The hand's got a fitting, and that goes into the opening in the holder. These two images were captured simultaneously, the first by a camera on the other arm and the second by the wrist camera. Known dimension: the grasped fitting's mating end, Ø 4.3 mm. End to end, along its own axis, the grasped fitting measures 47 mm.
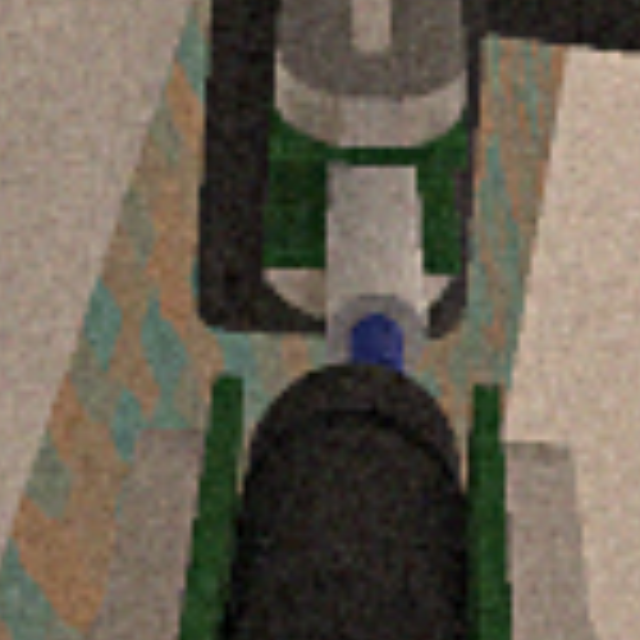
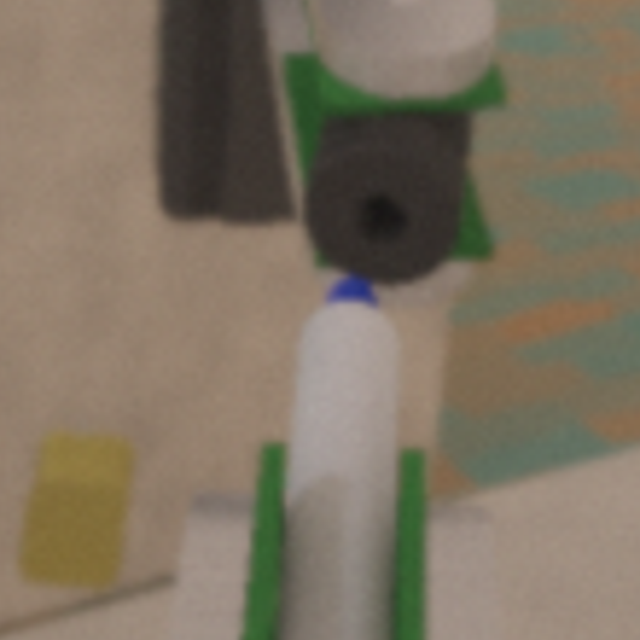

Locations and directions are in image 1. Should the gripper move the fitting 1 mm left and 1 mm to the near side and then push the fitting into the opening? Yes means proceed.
No. Swing the fitting's tail end 6.7° to the far side, pivoting on its tip. Then make that move, and push it straight in.
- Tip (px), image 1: [376, 382]
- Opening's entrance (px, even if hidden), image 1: [353, 468]
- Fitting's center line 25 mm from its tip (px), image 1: [372, 190]
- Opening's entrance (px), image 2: [379, 219]
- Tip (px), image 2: [351, 298]
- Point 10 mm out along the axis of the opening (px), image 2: [363, 297]
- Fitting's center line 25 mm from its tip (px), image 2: [337, 573]
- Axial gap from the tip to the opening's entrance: 12 mm
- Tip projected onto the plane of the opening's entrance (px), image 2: [371, 204]
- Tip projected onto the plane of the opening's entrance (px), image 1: [373, 481]
